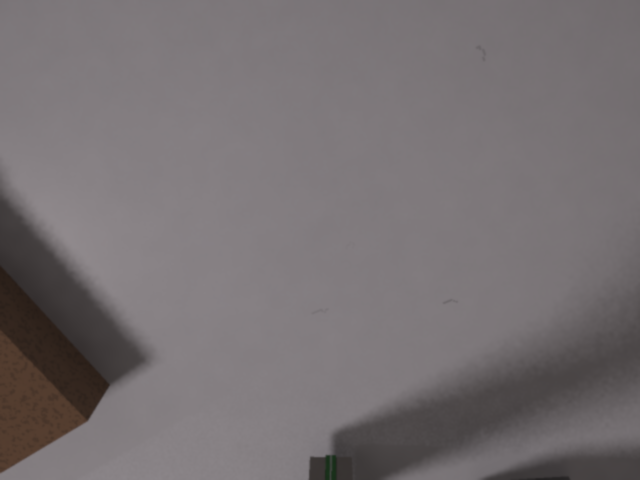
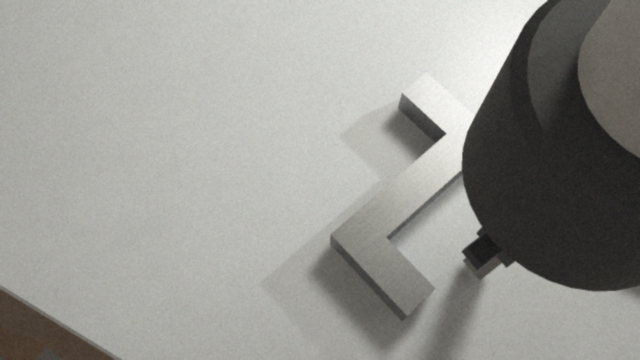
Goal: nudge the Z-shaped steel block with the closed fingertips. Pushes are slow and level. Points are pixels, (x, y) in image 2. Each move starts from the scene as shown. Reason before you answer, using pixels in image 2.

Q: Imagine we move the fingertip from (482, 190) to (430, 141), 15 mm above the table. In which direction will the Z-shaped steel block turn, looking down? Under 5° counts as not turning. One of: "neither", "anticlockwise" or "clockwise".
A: Center of mass: (414, 189)
Looking along the push, its line passes 27 mm right of the center of mass.
Pushing on the right turns it counterclockwise.
Answer: anticlockwise

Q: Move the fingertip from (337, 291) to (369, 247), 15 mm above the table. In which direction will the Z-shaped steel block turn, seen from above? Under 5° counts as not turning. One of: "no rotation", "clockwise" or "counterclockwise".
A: Center of mass: (414, 189)
Looking along the push, its line passes 1 mm left of the center of mass.
That leaves almost no lever to turn it.
Answer: no rotation

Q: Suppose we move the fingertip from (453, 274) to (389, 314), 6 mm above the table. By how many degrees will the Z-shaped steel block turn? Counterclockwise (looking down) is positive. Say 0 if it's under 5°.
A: Center of mass: (414, 189)
Looking along the push, its line passes 52 mm left of the center of mass.
Pushing on the left turns it clockwise.
Answer: -16

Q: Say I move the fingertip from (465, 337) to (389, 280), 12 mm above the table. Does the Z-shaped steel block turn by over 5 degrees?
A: Center of mass: (414, 189)
Looking along the push, its line passes 54 mm left of the center of mass.
Pushing on the left turns it clockwise.
Answer: Yes.

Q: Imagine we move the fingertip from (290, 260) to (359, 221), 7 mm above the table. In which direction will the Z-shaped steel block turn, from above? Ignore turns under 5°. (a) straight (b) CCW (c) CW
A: Center of mass: (414, 189)
The line of the push goes through the center of mass.
That leaves almost no lever to turn it.
Answer: a

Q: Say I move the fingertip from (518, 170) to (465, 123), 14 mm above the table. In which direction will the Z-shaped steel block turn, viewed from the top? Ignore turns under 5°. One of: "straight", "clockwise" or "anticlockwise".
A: Center of mass: (414, 189)
Looking along the push, its line passes 53 mm right of the center of mass.
Pushing on the right turns it counterclockwise.
Answer: anticlockwise

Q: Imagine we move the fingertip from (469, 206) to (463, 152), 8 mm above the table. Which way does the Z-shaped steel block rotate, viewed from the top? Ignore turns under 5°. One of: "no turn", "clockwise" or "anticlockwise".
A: Center of mass: (414, 189)
Looking along the push, its line passes 32 mm right of the center of mass.
Pushing on the right turns it counterclockwise.
Answer: anticlockwise

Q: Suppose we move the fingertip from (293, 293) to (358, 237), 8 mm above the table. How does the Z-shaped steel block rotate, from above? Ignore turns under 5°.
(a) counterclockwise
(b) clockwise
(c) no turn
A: Center of mass: (414, 189)
Looking along the push, its line passes 1 mm left of the center of mass.
That leaves almost no lever to turn it.
Answer: c
